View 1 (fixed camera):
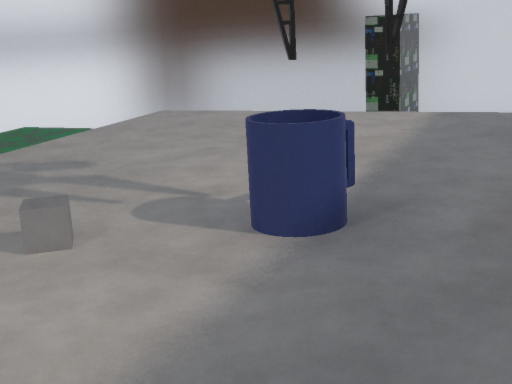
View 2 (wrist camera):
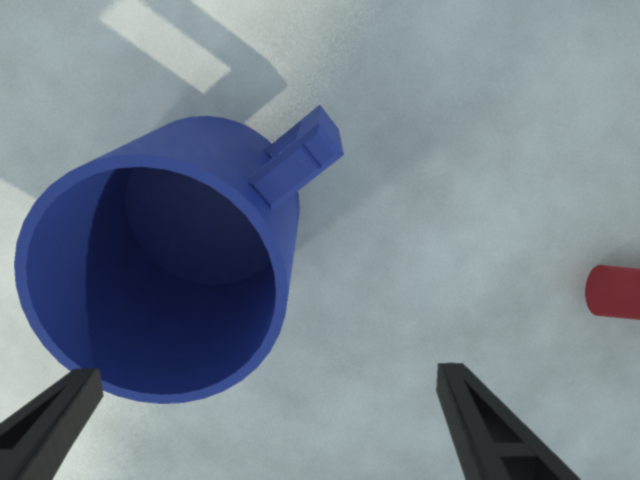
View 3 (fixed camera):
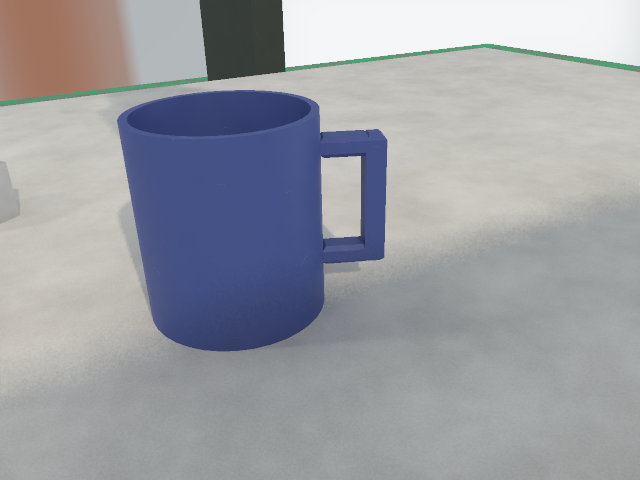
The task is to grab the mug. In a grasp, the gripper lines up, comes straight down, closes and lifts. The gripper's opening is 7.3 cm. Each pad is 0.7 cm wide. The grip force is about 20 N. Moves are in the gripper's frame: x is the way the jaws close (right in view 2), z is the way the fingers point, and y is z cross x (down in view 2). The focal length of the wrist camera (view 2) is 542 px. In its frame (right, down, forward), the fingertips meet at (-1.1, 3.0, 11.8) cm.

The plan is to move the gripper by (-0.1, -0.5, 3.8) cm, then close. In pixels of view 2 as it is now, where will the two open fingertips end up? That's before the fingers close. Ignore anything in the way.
(145, 290) and (405, 286)

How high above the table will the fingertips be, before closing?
9.7 cm

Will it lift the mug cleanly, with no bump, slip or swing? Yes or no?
No

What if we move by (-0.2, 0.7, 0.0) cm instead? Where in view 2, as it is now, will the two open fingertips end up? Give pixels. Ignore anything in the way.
(96, 410) and (424, 406)

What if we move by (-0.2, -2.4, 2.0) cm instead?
(111, 249) and (419, 244)

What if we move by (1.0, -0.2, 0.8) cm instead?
(156, 356) and (474, 351)

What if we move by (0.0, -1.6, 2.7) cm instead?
(132, 266) and (419, 261)
